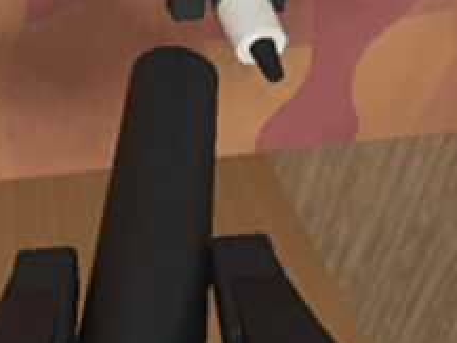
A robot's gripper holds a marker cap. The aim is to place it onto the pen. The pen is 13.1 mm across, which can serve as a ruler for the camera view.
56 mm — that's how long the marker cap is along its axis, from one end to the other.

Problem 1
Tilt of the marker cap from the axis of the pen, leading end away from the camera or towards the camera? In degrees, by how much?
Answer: away, 8 degrees

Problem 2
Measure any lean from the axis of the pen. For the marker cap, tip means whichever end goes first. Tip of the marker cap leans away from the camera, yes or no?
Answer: Yes

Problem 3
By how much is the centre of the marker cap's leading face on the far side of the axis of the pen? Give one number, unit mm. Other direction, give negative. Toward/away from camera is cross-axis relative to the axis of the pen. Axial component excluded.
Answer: -18.5

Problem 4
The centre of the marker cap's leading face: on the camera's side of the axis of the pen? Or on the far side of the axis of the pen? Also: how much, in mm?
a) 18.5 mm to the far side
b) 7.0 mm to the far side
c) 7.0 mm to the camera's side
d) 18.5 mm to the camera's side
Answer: d

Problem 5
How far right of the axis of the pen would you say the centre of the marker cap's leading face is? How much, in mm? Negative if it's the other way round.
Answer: -19.2

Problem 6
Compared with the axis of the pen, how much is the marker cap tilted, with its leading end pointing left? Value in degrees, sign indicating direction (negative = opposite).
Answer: -17

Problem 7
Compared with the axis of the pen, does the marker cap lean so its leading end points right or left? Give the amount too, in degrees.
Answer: right, 17 degrees
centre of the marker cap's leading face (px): [174, 76]
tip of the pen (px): [276, 77]
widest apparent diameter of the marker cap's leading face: 88 px
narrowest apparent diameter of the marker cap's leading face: 59 px
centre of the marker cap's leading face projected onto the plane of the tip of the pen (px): [169, 58]
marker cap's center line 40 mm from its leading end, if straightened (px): [240, 294]
